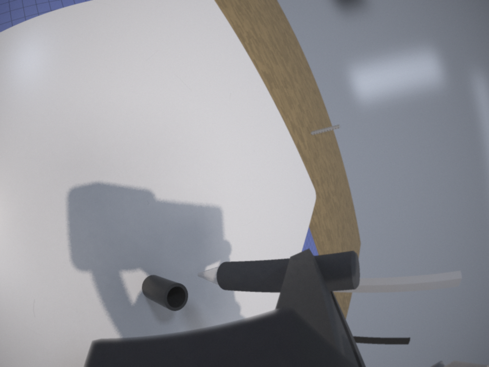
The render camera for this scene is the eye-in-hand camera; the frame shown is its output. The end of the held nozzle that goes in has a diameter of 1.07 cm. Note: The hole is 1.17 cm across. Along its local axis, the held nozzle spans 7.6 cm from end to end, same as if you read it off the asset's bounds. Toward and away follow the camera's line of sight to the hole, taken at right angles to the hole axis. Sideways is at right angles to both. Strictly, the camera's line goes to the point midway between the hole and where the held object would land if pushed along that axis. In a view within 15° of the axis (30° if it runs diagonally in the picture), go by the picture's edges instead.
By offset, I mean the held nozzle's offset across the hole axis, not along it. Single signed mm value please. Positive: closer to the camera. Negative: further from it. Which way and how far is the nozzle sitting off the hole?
-5
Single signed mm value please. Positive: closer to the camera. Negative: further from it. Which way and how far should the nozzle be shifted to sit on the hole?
5
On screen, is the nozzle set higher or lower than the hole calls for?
higher
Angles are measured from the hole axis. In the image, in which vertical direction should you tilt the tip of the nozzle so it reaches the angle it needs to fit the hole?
Up
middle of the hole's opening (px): (176, 297)
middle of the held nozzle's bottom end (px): (199, 274)
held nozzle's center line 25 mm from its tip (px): (237, 276)
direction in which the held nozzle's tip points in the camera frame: [-0.80, 0.23, 0.55]
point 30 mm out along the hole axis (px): (218, 312)
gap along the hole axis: 7 mm
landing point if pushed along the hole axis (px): (191, 272)
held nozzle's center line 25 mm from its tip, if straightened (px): (236, 282)
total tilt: 6°
